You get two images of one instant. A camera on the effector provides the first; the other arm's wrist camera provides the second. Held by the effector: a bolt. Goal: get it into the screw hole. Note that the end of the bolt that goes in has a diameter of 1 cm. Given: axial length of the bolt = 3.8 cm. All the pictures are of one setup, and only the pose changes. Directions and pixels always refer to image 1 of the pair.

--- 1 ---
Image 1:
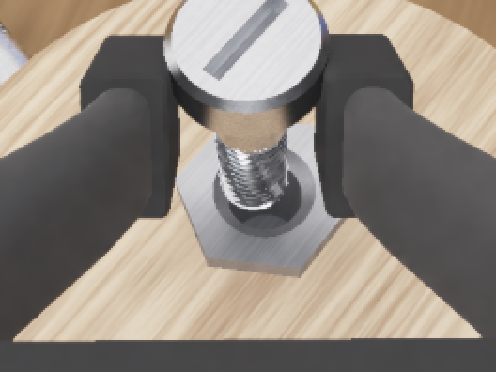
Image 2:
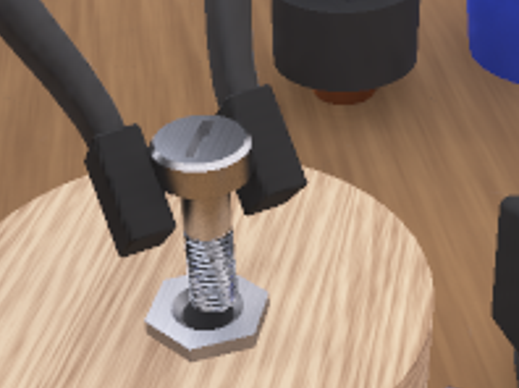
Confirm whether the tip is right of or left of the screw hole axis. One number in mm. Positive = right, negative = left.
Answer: -1.5
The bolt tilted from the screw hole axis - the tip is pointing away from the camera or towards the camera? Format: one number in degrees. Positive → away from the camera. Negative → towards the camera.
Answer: 0
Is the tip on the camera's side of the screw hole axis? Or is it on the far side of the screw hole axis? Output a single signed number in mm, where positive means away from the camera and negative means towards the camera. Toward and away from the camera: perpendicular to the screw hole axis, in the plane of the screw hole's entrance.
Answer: 0.5
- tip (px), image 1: (253, 180)
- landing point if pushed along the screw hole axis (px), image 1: (254, 186)
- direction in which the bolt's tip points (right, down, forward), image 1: [0.01, 0.46, 0.89]
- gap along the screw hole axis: 2.0 mm

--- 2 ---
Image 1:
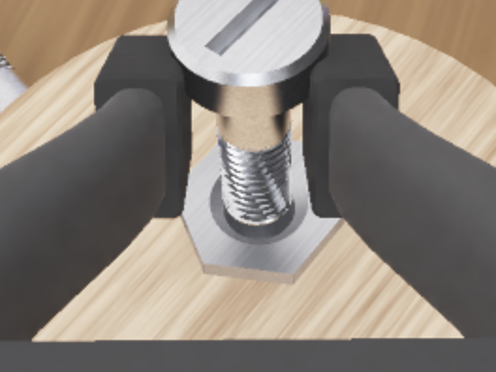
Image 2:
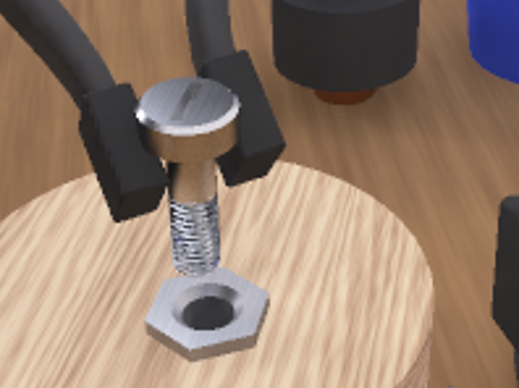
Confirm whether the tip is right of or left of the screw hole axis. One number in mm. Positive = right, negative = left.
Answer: -0.2
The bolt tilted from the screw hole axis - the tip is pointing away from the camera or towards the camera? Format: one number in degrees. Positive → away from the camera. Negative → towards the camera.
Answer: -3
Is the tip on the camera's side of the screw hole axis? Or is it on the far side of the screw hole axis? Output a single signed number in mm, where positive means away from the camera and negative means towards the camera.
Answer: -4.3
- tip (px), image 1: (257, 197)
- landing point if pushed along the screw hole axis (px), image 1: (257, 225)
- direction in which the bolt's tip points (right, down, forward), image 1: [0.02, 0.59, 0.81]
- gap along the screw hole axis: 8.5 mm
